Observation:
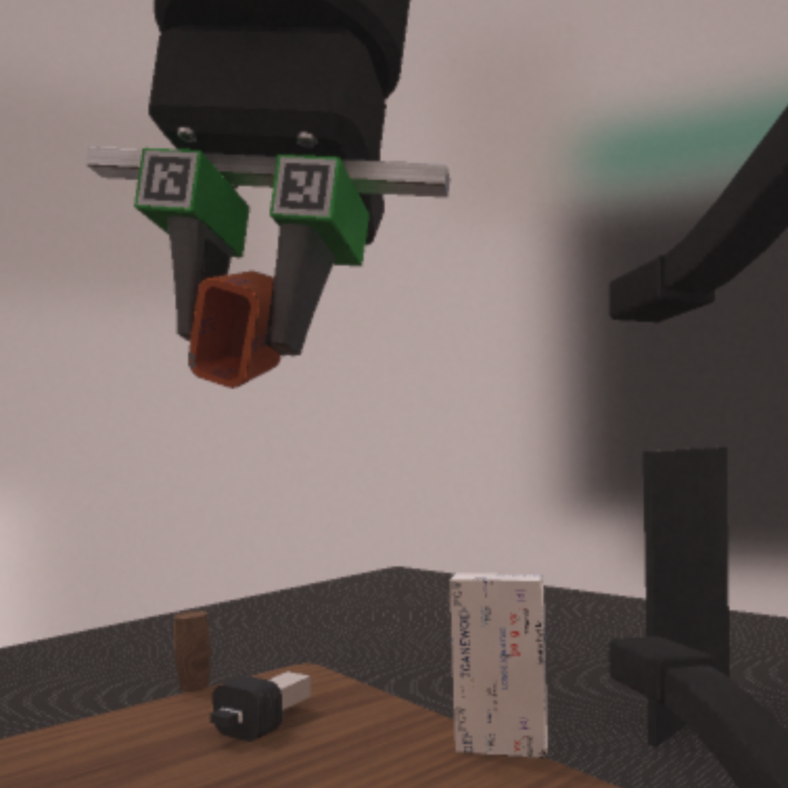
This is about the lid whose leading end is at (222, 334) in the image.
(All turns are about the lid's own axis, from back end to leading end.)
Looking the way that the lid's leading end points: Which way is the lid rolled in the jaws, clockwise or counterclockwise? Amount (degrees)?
counterclockwise, 13°
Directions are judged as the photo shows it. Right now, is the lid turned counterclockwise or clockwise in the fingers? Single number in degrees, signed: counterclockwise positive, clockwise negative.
-13
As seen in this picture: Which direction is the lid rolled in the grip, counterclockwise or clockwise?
clockwise
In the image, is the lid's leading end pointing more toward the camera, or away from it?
toward
